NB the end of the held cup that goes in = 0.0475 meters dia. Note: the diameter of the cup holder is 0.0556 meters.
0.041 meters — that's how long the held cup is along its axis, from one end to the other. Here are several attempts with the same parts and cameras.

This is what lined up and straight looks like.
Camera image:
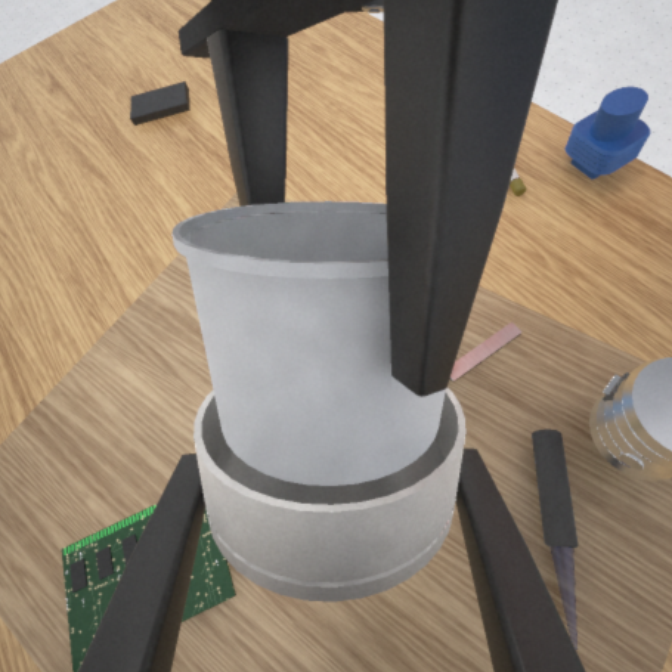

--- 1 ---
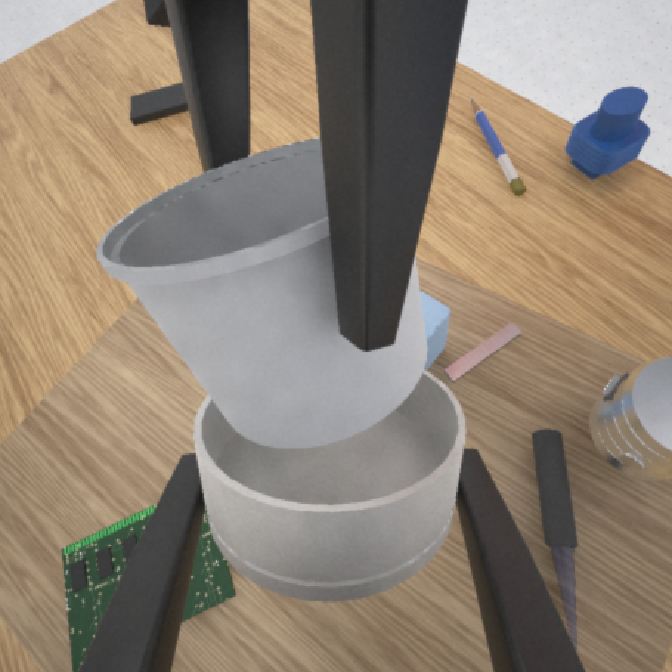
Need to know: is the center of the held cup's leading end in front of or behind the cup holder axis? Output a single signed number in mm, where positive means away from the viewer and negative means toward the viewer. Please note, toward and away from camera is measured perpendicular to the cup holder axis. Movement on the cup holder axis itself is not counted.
5.4

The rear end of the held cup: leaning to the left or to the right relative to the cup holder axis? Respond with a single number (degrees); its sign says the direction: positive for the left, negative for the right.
16

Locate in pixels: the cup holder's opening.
(331, 407)

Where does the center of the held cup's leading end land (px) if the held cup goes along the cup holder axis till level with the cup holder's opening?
(322, 394)

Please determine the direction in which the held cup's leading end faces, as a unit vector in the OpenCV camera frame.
[0.25, 0.78, 0.58]

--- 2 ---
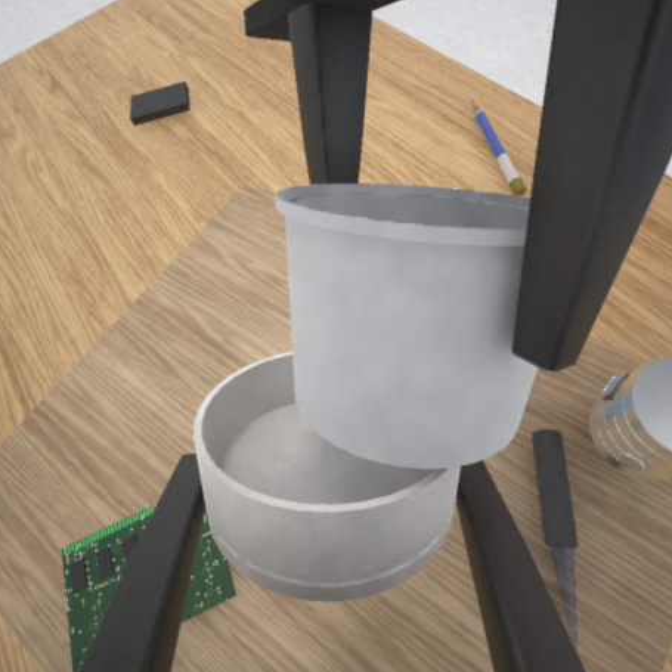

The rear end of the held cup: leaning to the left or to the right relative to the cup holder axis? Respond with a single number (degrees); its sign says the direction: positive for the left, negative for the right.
-2

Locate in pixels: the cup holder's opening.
(331, 407)

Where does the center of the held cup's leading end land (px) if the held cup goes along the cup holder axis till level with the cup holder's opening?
(403, 409)

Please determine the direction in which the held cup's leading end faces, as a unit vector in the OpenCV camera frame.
[-0.05, 0.91, 0.41]

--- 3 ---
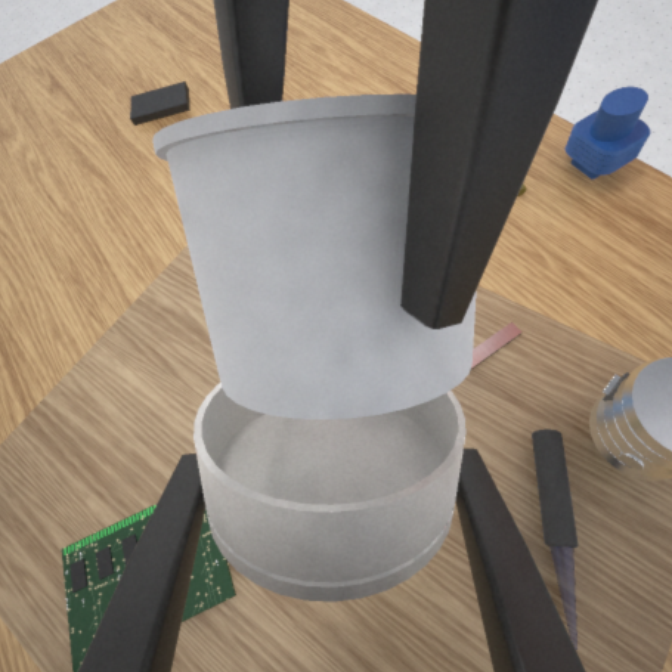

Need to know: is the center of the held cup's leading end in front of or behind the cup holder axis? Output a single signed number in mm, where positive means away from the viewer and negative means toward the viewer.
-6.1

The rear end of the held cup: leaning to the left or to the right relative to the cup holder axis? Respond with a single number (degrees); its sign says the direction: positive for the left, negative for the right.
5

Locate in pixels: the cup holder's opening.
(331, 407)

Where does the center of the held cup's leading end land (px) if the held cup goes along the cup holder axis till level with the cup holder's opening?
(345, 424)

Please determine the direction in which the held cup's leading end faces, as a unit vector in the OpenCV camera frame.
[0.08, 0.95, 0.29]

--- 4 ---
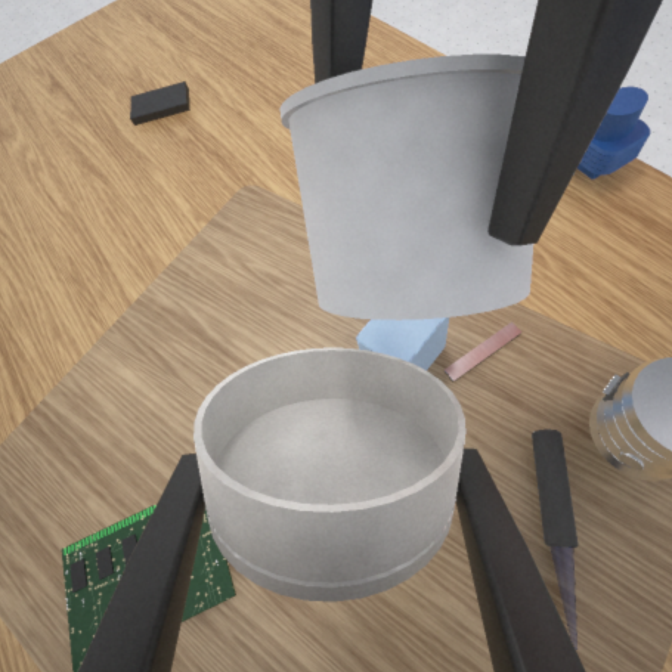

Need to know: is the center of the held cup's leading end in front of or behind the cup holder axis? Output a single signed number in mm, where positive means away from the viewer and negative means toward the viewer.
16.3

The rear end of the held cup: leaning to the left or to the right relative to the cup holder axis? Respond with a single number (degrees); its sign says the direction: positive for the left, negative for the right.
7

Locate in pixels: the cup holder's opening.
(331, 407)

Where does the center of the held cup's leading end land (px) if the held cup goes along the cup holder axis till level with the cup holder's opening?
(413, 374)

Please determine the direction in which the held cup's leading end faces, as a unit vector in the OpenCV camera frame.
[0.09, 0.96, 0.28]
